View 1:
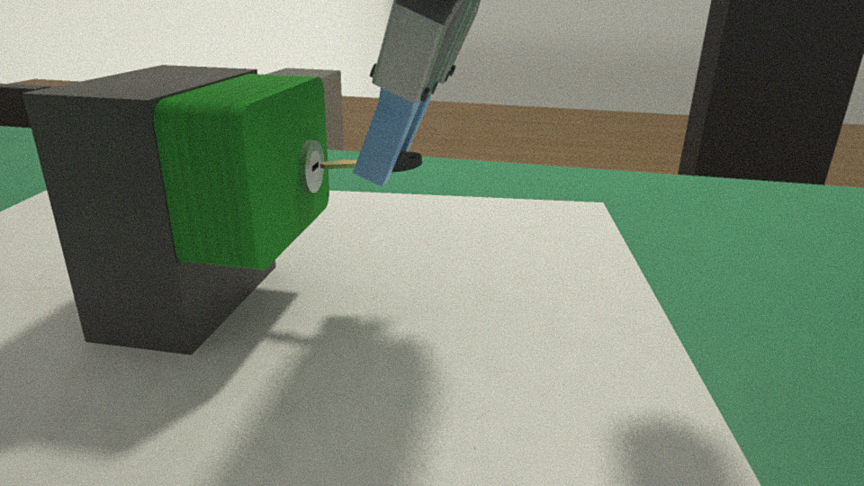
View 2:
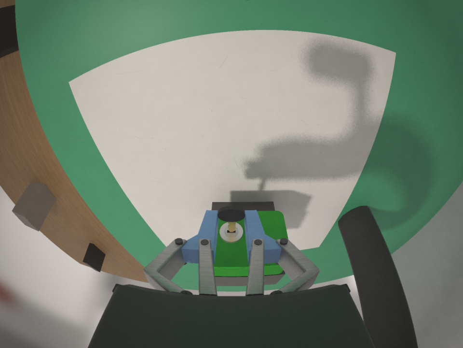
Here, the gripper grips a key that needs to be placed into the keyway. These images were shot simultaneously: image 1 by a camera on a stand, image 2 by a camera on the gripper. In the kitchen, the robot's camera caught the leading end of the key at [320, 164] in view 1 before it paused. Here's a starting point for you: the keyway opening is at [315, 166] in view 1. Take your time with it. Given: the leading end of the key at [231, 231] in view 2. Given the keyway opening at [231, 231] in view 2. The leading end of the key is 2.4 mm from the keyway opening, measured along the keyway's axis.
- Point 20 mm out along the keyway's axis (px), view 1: [363, 170]
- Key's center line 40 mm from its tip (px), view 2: [231, 208]
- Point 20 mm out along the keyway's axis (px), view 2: [231, 219]
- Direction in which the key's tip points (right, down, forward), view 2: [0.00, 0.67, 0.75]
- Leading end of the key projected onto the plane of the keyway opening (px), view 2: [231, 232]
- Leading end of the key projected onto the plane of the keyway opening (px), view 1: [315, 164]
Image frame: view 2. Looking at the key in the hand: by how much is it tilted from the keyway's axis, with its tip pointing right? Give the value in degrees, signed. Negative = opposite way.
0
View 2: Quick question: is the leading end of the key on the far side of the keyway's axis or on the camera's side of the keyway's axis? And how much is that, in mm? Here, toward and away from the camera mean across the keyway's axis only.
Camera's side, 0.9 mm
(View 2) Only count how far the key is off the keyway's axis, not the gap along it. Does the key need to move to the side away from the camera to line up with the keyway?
Yes
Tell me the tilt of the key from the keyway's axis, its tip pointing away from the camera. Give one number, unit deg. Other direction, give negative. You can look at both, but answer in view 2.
6
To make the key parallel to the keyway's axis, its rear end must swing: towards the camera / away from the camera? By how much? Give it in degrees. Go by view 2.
Away, 6°
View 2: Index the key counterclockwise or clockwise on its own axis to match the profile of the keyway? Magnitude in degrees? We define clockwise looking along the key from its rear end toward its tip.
Hard to tell from this view: somewhere between 23° clockwise and 8° counterclockwise. I'd look again from closer, or from another side.
